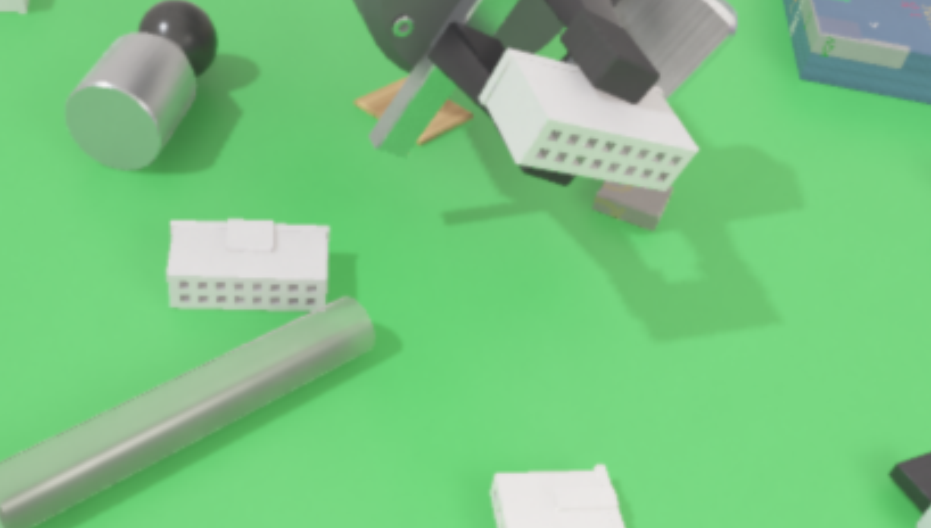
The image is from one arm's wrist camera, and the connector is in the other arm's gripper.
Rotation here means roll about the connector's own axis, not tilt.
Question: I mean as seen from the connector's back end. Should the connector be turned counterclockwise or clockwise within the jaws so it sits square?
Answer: counterclockwise
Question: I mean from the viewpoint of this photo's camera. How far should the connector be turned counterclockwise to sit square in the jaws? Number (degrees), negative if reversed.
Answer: -9
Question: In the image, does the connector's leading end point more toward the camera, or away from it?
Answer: toward
